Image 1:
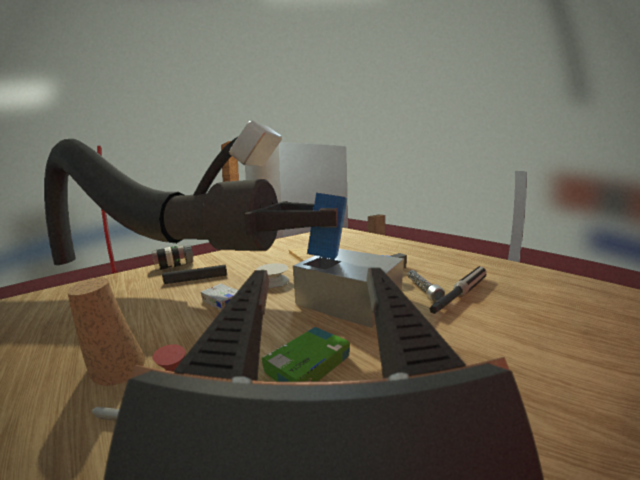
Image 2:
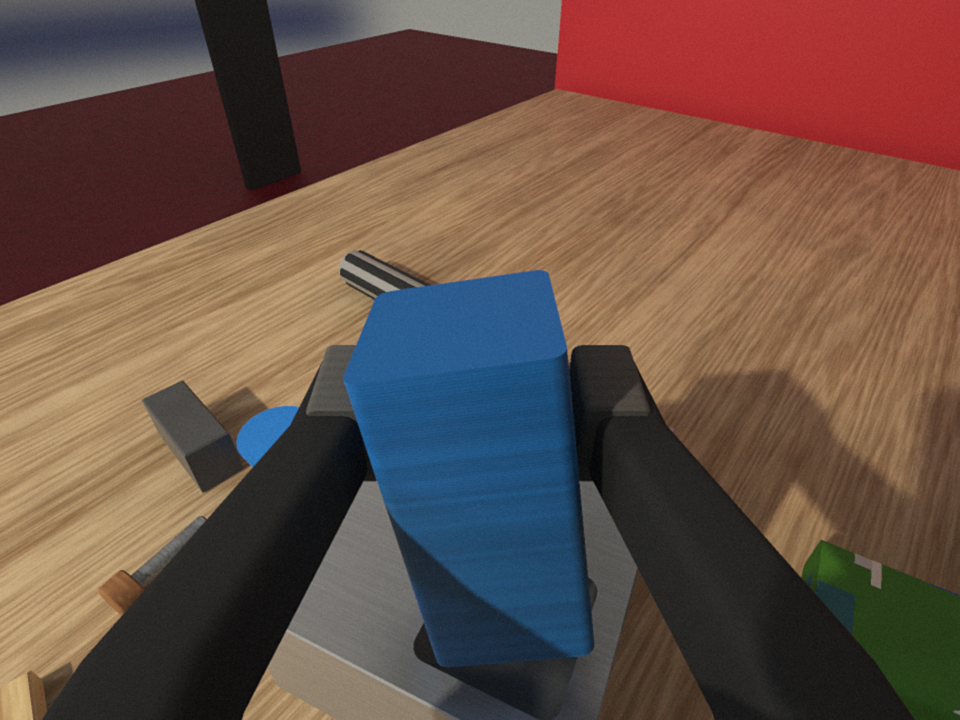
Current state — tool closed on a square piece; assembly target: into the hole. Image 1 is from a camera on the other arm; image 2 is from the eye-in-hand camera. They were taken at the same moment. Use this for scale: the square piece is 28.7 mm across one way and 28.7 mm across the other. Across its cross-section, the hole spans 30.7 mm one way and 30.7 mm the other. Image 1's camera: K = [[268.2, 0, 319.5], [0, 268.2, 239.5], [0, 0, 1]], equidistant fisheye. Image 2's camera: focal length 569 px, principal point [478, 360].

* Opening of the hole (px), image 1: [322, 262]
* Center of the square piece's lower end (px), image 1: [322, 254]
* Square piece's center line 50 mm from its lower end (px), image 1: [330, 206]
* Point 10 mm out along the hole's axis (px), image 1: [322, 253]
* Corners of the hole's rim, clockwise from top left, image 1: [301, 264], [319, 256], [342, 261], [326, 269]
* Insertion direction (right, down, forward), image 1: [0.03, 0.97, 0.24]
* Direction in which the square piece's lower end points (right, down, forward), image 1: [-0.16, 0.98, 0.11]
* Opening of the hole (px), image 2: [508, 616]
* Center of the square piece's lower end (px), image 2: [511, 591]
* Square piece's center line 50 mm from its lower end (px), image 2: [469, 381]
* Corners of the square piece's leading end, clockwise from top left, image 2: [444, 542], [574, 529], [596, 655], [434, 668]
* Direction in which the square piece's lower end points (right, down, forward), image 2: [0.16, 0.85, 0.50]
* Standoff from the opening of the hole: 8.7 mm
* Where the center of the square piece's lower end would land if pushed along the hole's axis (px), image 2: [510, 613]
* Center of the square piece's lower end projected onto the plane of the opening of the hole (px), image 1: [323, 262]

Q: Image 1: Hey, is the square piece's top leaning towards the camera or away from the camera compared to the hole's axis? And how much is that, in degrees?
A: Away, 7°

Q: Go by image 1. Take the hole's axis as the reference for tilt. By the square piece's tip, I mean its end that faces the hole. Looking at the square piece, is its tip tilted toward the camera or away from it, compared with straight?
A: toward

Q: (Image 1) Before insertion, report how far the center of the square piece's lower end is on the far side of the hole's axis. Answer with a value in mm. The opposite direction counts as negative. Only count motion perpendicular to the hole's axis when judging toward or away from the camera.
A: -0.4

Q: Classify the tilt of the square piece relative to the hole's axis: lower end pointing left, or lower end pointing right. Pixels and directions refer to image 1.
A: Left

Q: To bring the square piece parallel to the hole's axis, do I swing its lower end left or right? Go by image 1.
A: Right

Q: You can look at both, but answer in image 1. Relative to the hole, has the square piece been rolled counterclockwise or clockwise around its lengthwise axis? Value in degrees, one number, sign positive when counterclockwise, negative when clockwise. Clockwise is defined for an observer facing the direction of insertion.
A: 25
